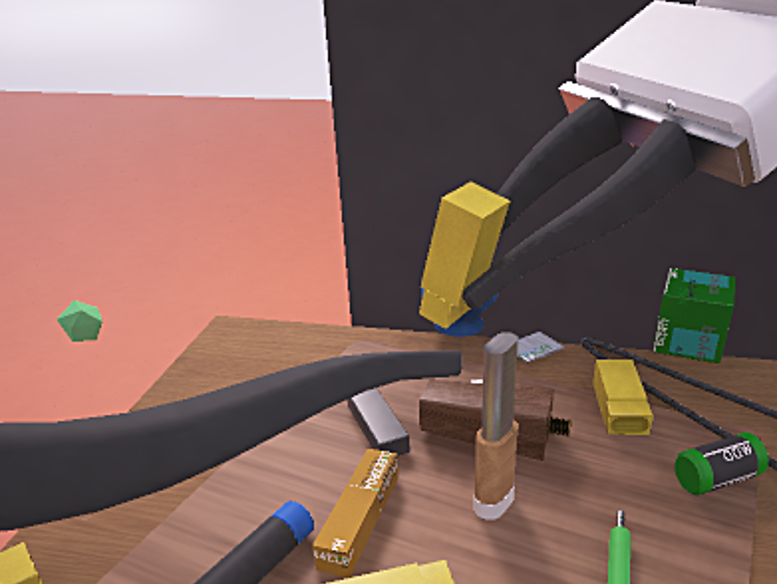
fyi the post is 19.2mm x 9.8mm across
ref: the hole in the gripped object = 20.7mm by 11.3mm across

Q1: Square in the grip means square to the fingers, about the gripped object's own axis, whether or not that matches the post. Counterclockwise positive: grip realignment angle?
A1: -32°

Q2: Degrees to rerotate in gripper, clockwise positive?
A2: +32°

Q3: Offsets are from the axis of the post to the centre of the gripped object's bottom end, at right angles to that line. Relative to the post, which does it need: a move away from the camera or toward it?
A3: toward

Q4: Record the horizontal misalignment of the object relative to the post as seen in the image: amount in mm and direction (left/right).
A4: 24 mm left

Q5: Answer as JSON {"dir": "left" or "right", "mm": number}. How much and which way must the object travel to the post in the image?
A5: {"dir": "right", "mm": 24}

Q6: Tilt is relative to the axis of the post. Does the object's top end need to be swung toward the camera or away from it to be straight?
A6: The top end needs to be swung away from the camera.

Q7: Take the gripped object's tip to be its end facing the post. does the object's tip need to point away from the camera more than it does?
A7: no

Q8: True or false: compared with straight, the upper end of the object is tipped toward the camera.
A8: True

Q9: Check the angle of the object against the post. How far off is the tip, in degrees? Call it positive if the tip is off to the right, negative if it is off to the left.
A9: -13°

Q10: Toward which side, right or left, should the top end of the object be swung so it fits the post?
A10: left
